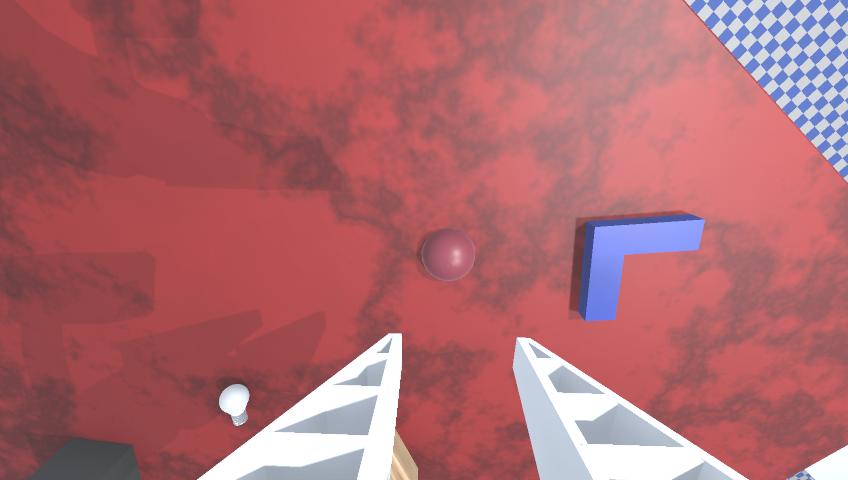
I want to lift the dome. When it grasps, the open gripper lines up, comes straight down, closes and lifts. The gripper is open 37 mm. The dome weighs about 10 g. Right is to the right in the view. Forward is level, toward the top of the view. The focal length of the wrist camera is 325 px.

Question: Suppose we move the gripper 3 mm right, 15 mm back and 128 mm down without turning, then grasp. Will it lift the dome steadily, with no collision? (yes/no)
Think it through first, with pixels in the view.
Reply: Open fingertips: (423, 246) and (475, 248)
Their height above the table: 12 mm
Way in: clear.
The fingers overlap it by 8 mm from their tips.
They meet a corner or a slope.
That's too steep for friction to hold.
Answer: no

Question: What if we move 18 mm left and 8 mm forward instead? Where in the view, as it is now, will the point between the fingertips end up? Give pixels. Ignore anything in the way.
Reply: (403, 328)

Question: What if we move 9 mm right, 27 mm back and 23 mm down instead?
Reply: (473, 366)

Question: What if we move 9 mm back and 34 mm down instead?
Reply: (451, 315)

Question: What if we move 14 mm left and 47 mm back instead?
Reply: (417, 451)

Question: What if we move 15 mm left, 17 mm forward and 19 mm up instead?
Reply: (405, 346)

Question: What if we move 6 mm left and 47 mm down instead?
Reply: (439, 282)

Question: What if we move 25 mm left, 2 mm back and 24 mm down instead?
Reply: (391, 314)

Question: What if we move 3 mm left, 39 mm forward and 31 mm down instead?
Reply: (447, 211)
